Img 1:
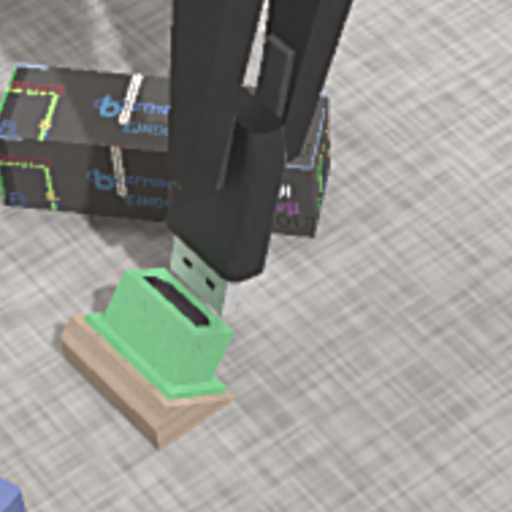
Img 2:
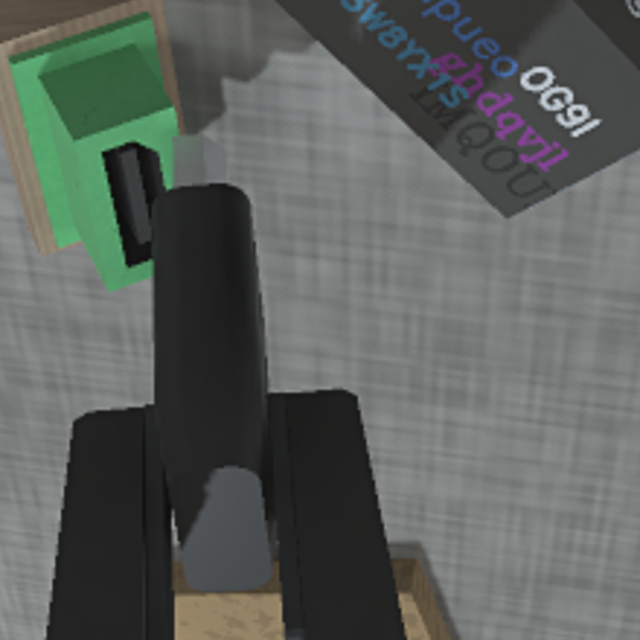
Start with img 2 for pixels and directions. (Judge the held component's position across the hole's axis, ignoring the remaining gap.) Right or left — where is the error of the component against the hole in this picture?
Right
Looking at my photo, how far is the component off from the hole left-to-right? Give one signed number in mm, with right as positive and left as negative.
+5.6 mm
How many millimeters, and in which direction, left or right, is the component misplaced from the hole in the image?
5.6 mm, right
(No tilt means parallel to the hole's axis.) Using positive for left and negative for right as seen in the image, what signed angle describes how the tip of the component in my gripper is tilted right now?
-20°
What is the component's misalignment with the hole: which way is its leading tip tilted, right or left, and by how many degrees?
Right, 20 degrees
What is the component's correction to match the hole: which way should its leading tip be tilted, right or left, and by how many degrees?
Left, 20 degrees
